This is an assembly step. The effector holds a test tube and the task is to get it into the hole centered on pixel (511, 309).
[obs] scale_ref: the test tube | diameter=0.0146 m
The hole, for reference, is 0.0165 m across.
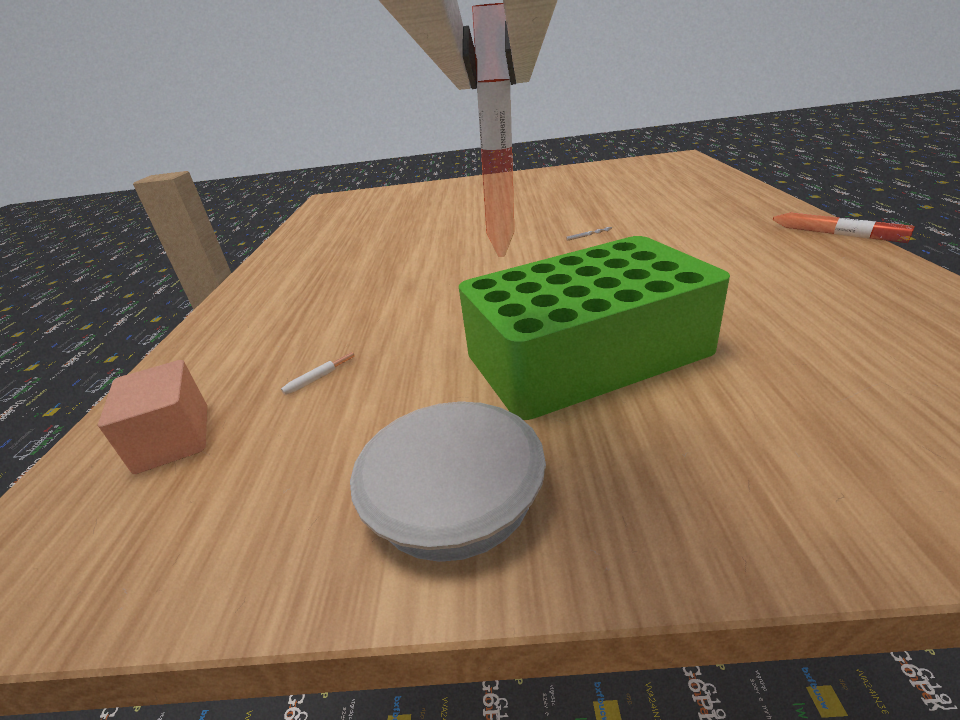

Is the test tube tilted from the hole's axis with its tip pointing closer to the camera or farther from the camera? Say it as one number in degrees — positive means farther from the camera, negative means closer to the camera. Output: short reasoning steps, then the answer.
If it were straight, the test tube would be seen about 69° from end-on
It's seen about 68° from end-on
Its top leans 69 - 68 = 1° closer to the camera, so its tip points farther from the camera
Answer: 1

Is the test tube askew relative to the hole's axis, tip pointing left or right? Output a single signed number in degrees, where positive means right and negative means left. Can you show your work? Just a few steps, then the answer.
Tip at (501, 255)
50 mm back along its center line: (496, 155)
If it were straight, that would be at (492, 155)
The difference has a component of 4.3 px right
At about 2.12 px/mm, that's 4.3 / 2.12 = 2.0 mm
Its top leans asin(2.0 / 50) = 2° that way, so its tip points left
Answer: -2

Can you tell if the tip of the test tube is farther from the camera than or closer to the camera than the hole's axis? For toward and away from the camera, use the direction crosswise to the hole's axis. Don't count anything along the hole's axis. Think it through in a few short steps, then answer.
Tip at (501, 255), hole at (511, 309)
Gap along the axis ≈ 36.3 mm
Pushed straight in, it lands at (506, 316)
Its miss has a component of 5.8 px closer to the camera
Scale that way ≈ 0.82 px/mm
Offset = 5.8 / 0.82 = 7.1 mm
Answer: Closer

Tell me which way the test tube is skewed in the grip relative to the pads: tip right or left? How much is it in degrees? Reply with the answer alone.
2° left

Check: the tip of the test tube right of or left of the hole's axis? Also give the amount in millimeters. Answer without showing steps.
3.1 mm left

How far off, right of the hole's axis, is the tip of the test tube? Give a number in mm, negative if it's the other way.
-3.1

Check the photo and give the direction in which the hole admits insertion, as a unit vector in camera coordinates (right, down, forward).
[0.11, 0.83, 0.54]

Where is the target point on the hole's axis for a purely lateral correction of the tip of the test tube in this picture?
(506, 250)

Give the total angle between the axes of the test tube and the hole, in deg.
2
